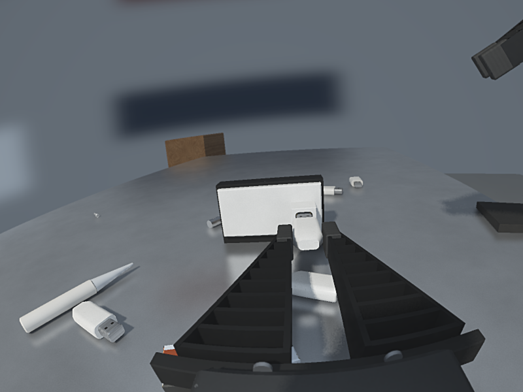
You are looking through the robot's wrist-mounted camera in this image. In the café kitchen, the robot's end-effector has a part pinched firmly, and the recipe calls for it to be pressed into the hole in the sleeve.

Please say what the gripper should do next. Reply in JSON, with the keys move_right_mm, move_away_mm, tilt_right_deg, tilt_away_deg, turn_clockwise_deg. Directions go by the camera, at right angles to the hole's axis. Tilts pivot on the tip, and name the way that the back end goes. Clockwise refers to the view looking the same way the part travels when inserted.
{"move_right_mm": 0.1, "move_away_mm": 0.2, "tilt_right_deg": 0, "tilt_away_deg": 0, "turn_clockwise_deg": 0}

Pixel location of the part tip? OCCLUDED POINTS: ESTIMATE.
[304, 218]

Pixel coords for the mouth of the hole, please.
[304, 217]

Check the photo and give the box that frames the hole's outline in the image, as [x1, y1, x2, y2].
[295, 212, 312, 222]

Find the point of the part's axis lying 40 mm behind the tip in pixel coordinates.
[308, 242]

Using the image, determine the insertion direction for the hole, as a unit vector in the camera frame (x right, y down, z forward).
[0.10, -0.27, 0.96]

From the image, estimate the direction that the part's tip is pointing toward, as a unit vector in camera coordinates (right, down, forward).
[0.10, -0.27, 0.96]

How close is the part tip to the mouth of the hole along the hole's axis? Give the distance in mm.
2.5 mm

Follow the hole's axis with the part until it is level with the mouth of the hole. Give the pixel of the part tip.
[304, 217]

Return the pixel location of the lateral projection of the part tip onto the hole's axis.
[304, 218]

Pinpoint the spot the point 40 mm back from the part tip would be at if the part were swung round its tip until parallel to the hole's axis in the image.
[308, 242]
